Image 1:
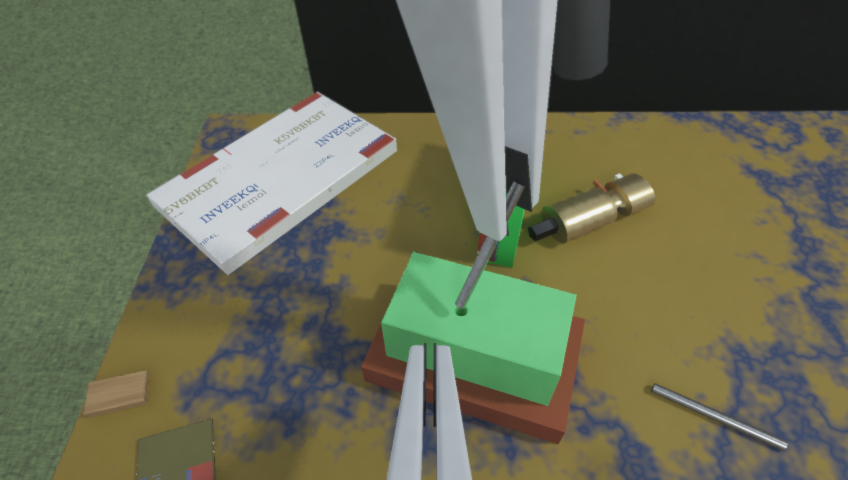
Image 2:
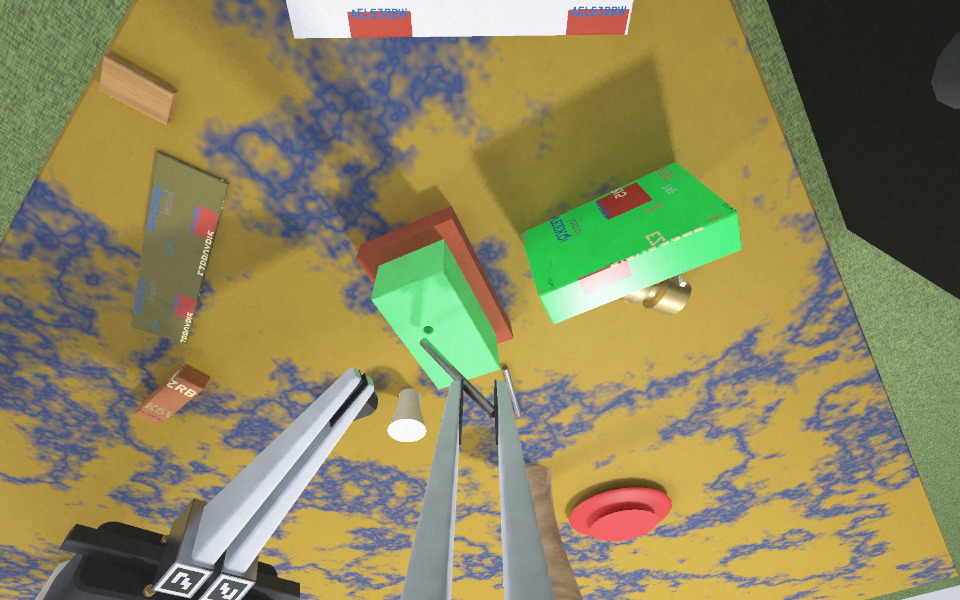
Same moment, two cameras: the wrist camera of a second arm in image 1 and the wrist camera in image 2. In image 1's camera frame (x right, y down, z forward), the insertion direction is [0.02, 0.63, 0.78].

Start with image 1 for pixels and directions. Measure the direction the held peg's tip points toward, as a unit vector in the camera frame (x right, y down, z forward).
[-0.37, 0.85, 0.38]
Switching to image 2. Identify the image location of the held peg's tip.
(423, 341)
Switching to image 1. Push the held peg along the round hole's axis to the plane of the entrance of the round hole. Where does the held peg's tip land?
(459, 314)
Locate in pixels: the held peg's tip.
(460, 305)
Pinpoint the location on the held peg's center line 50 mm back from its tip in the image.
(514, 194)
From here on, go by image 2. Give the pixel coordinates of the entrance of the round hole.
(428, 330)
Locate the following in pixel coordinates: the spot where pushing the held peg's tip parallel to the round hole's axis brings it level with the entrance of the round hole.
(424, 331)
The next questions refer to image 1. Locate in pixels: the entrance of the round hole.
(461, 310)
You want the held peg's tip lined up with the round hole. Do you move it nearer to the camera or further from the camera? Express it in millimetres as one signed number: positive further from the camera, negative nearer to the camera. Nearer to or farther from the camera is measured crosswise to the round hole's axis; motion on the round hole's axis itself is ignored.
2.3
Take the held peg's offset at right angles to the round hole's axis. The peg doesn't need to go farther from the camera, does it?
Yes, it does.
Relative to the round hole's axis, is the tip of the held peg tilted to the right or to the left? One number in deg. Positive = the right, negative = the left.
-20
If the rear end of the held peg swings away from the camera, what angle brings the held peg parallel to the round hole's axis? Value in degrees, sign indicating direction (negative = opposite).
-29
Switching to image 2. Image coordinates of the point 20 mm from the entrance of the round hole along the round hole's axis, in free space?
(426, 358)
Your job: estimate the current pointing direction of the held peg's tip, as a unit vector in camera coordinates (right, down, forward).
[-0.61, -0.48, 0.63]
